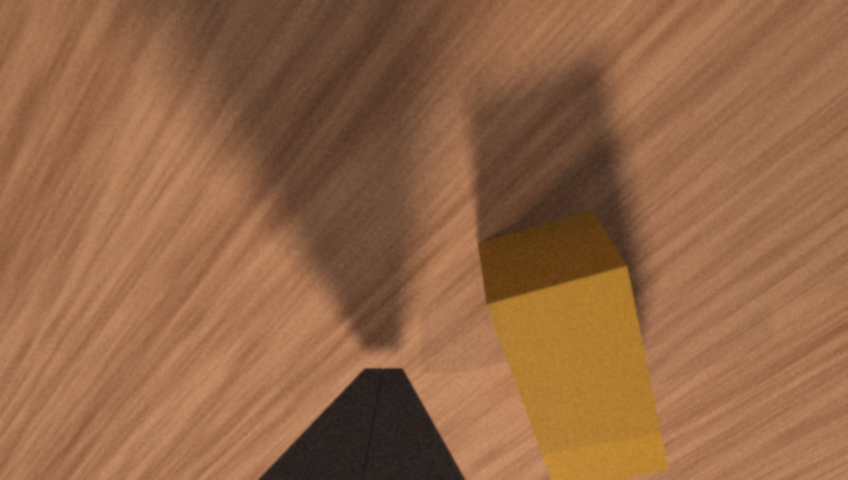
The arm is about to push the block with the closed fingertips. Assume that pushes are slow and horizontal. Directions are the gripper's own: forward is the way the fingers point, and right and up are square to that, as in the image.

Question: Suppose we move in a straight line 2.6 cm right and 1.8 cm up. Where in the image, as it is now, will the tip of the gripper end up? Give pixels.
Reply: (529, 316)

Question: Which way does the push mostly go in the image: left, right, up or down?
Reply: right

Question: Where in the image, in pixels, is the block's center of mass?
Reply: (573, 356)

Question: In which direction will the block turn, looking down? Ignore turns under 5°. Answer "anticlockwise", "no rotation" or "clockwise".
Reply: clockwise
